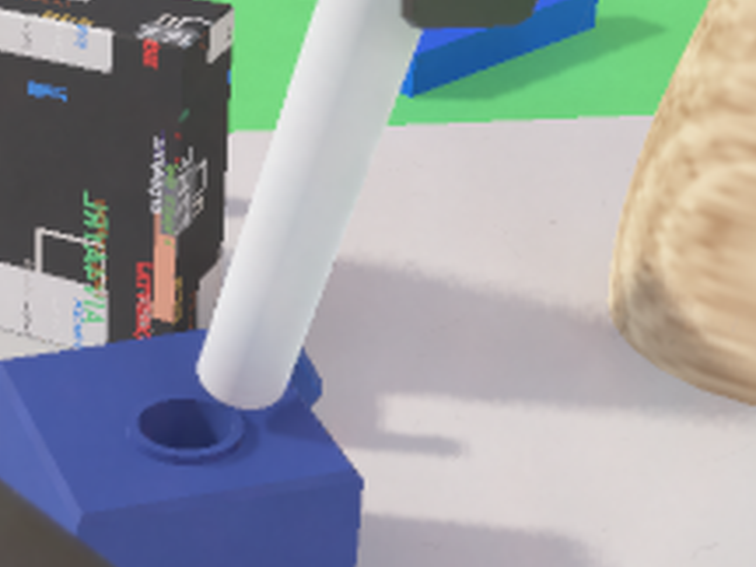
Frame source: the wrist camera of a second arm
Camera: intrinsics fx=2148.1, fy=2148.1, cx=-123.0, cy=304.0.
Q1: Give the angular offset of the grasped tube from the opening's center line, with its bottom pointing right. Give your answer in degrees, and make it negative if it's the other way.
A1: -10.6
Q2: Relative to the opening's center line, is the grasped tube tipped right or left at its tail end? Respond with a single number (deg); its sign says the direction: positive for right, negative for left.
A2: 10.6
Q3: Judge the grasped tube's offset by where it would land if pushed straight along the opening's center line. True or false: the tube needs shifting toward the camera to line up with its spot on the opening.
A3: True
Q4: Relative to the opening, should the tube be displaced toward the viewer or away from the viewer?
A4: Toward the viewer
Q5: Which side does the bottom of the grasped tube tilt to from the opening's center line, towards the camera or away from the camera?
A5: Away
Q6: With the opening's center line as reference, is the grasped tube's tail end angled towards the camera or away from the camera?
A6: Towards
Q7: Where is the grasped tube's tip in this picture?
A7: x=242, y=374
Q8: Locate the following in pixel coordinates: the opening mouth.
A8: x=184, y=423
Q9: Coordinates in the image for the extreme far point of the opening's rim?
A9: x=186, y=398
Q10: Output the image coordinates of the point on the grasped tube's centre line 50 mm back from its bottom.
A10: x=340, y=98
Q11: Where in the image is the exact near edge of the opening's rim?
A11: x=183, y=449
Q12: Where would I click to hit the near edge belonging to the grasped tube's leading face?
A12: x=238, y=407
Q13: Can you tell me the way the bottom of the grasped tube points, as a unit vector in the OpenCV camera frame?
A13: [-0.10, 0.66, 0.74]
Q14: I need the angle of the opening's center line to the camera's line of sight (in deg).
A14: 56.8 degrees
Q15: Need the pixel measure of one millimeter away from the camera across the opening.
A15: 4.2
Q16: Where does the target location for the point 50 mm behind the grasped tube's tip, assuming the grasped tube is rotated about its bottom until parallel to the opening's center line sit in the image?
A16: x=261, y=23
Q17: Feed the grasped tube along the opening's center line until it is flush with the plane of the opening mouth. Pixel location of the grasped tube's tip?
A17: x=240, y=398
